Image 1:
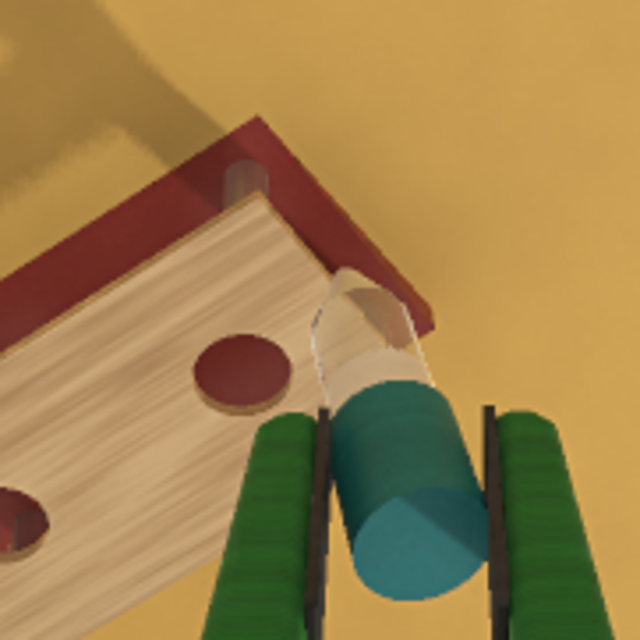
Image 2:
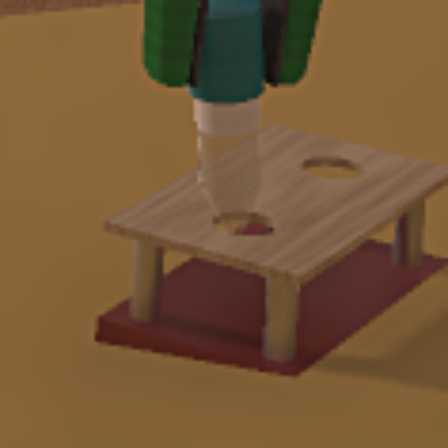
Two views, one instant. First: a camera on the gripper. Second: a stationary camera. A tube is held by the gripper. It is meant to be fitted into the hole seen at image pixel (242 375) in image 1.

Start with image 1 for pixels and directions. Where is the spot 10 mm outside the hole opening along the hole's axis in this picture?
(242,438)
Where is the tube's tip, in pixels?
(345,278)
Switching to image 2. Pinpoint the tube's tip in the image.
(234,234)
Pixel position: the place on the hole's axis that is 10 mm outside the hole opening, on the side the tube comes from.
(249,164)
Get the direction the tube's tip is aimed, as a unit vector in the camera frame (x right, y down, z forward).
[0.08, 0.98, 0.20]
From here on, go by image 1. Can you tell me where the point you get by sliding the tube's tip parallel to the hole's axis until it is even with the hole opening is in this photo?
(342,249)
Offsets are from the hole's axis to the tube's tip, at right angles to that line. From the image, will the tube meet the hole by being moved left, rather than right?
Yes
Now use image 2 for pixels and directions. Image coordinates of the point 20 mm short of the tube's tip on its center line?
(228,114)
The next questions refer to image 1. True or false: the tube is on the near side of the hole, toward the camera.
True
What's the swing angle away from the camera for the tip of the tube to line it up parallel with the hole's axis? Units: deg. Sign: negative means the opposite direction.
1
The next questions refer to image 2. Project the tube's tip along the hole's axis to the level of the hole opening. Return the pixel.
(232,266)
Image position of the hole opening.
(245,223)
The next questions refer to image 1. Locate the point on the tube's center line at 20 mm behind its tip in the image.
(382,405)
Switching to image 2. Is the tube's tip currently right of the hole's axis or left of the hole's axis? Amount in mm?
2 mm left
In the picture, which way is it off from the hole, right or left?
left
